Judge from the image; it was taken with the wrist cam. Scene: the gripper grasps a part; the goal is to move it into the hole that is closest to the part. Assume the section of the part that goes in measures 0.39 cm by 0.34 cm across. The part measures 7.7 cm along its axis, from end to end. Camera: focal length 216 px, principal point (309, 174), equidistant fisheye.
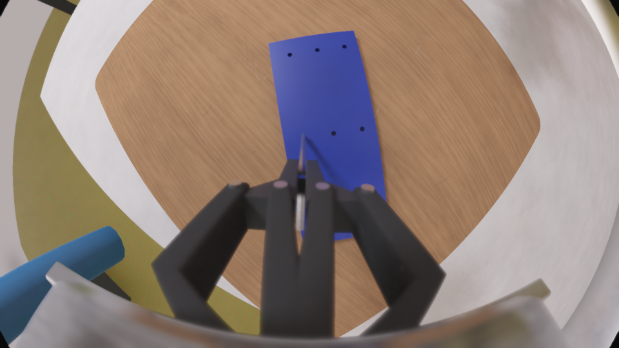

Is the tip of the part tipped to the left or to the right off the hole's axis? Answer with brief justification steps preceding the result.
Tip at (303, 135)
50 mm back along its center line: (302, 159)
If it were straight, that would be at (297, 129)
The difference has a component of 4.3 px to the right
At about 1.91 px/mm, that's 4.3 / 1.91 = 2.3 mm
Its rear end leans asin(2.3 / 50) = 3° that way, so its tip points to the left
Answer: left

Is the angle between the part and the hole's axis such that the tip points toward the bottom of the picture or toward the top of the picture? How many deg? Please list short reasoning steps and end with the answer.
Tip at (303, 135)
50 mm back along its center line: (302, 159)
If it were straight, that would be at (297, 129)
The difference has a component of 30.4 px toward the bottom of the picture
At about 1.9 px/mm, that's 30.4 / 1.9 = 16.0 mm
Its rear end leans asin(16.0 / 50) = 19° that way, so its tip points toward the top of the picture
Answer: up, 19 degrees

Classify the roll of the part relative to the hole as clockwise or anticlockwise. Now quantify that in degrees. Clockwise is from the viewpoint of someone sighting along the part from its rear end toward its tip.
Hard to tell from this view: somewhere between 24 degrees clockwise and 22 degrees anticlockwise. A closer look or another angle would help.

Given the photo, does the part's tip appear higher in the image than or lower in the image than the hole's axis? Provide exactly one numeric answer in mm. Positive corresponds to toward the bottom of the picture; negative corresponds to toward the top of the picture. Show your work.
Tip at (303, 135), hole at (304, 138)
Gap along the axis ≈ 5.4 mm
Pushed straight in, it lands at (304, 136)
Its miss has a component of 2.2 px toward the top of the picture
Scale that way ≈ 1.29 px/mm
Offset = 2.2 / 1.29 = 1.7 mm
Answer: -1.7
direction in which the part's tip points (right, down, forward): [-0.01, -0.42, 0.91]
